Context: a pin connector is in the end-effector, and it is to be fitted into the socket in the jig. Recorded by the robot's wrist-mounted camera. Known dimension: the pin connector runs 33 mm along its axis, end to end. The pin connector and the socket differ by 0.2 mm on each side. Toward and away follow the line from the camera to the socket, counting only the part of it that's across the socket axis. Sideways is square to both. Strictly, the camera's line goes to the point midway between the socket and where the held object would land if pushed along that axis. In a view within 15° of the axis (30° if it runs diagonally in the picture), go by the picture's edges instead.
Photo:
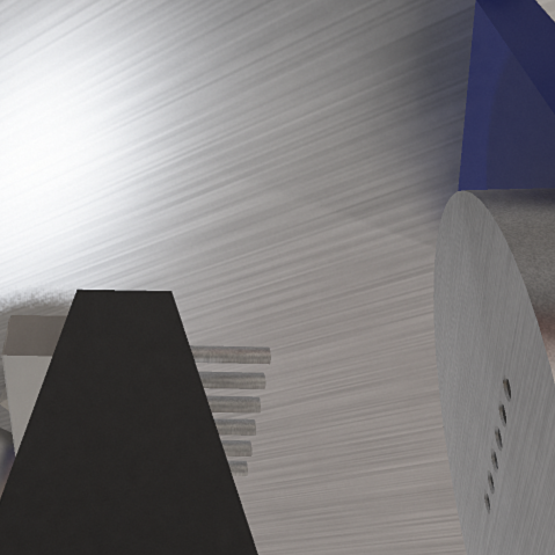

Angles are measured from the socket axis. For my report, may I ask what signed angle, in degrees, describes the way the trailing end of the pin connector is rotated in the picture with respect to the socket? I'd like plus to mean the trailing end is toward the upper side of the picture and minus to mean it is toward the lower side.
-2°

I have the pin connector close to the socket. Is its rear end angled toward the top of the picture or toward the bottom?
Bottom

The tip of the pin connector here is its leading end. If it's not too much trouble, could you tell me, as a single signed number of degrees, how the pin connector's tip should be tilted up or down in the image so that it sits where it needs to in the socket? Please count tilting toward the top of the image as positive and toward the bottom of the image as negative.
-2°

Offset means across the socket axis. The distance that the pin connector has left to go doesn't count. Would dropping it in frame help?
Yes

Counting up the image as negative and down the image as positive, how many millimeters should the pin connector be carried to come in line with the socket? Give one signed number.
+2 mm

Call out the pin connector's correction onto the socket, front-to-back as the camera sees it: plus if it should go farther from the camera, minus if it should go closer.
+7 mm

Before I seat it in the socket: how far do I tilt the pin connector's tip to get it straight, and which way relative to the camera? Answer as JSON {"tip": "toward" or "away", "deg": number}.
{"tip": "toward", "deg": 15}
